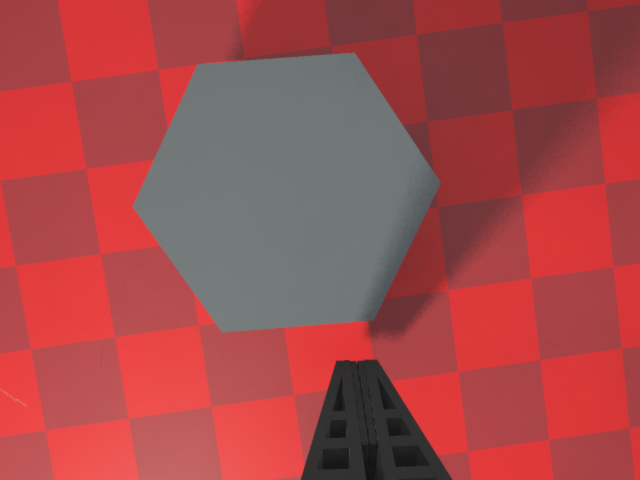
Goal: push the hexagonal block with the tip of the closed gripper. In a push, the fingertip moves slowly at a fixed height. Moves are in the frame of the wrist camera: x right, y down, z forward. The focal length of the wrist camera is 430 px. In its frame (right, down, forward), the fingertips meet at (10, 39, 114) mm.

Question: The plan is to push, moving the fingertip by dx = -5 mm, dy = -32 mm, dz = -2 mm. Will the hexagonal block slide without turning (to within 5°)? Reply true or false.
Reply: false
